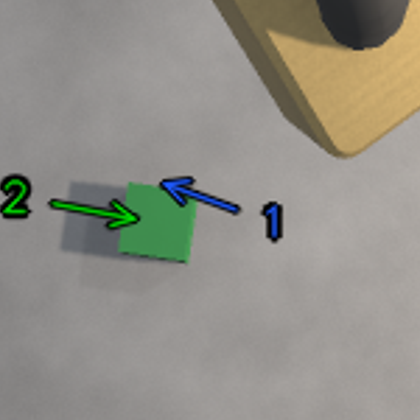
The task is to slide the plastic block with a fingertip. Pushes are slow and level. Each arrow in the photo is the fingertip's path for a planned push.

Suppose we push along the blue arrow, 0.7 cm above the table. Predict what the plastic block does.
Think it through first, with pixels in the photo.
The push goes from (236, 209) to (165, 184).
In the photo, it goes mostly left.
The center of mass is at (158, 223).
The push's line passes above the center of mass.
Pushing left, above the center of mass, turns it counterclockwise.
Answer: It slides, and turns counterclockwise by about 50° (seen from above).
